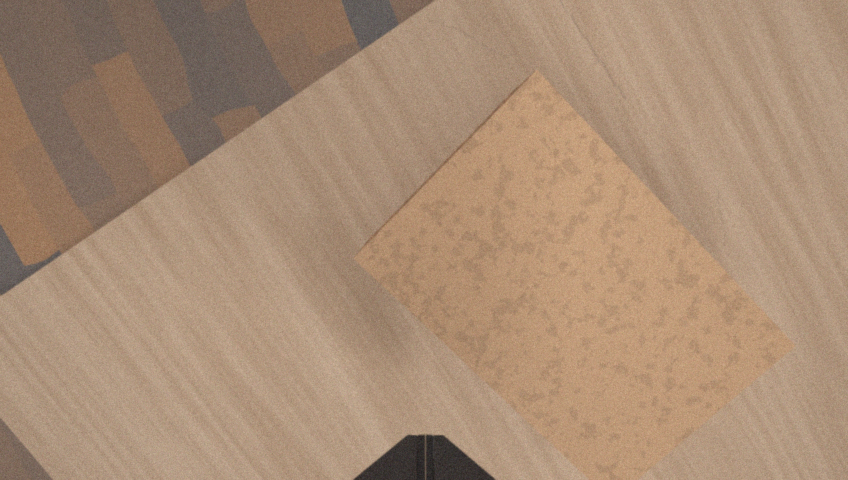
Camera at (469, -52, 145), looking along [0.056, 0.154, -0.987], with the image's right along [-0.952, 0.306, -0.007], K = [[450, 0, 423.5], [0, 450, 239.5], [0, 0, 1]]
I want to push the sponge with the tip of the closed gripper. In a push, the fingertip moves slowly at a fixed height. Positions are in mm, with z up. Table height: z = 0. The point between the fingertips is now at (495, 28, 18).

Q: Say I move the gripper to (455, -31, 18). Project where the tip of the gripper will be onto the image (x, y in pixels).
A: (495, 221)

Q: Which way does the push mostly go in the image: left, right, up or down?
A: up

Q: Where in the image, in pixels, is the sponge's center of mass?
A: (561, 288)

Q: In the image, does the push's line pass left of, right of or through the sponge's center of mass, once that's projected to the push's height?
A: Left of it

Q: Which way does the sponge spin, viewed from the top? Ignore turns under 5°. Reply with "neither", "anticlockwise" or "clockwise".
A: clockwise
